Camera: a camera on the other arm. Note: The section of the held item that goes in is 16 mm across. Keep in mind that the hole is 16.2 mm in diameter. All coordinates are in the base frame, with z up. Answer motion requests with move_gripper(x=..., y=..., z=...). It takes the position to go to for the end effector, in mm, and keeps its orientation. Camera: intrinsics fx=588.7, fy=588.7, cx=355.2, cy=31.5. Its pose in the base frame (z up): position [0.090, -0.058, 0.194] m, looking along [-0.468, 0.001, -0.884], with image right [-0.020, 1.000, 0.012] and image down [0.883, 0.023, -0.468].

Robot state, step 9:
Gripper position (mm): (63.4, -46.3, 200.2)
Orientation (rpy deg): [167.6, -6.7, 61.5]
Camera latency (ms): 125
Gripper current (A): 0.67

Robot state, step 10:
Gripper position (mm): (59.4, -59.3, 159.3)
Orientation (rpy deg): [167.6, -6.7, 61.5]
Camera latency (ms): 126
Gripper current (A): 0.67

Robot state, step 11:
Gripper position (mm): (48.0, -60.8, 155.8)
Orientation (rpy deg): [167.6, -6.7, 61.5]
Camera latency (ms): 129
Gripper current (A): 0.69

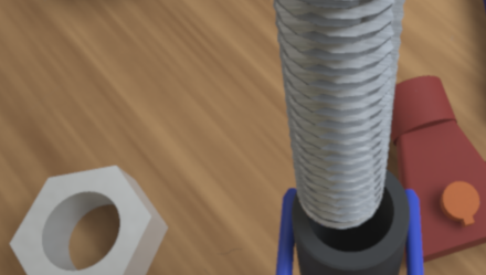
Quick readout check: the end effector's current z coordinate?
155.8 mm
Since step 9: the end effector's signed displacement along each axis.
(-15.4, -14.5, -44.4)
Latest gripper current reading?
0.69 A
